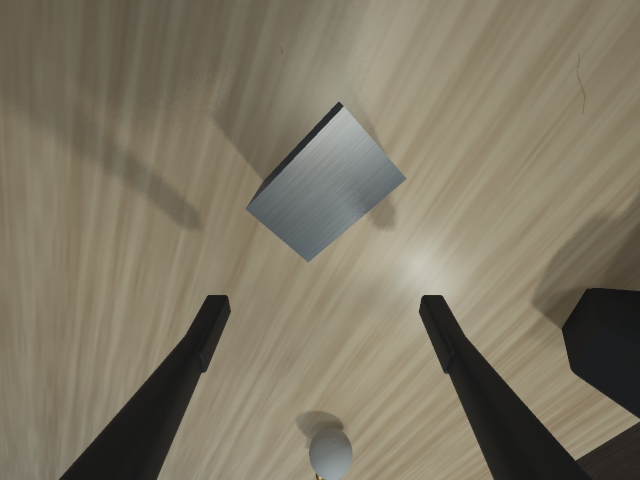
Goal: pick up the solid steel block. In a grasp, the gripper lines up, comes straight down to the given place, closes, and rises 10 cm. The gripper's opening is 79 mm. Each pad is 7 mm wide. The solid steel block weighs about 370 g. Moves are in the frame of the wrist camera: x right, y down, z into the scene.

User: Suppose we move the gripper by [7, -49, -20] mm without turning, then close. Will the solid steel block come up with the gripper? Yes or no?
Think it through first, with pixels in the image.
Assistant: Open fingertips: [231, 175] and [458, 174]
Their height above the table: 27 mm
Way in: clear.
The fingers overlap it by 7 mm from their tips.
Width at the pads: 43 mm
Once gripped, the pads press on it about 15° from head-on.
Weight: about 370 g
Center of mass: [323, 180], 7 mm horizontally from the middle of where it's gripped
The pads can hold that.
Answer: Yes

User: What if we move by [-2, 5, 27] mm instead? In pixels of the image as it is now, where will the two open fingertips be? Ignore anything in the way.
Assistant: [242, 301] and [397, 301]
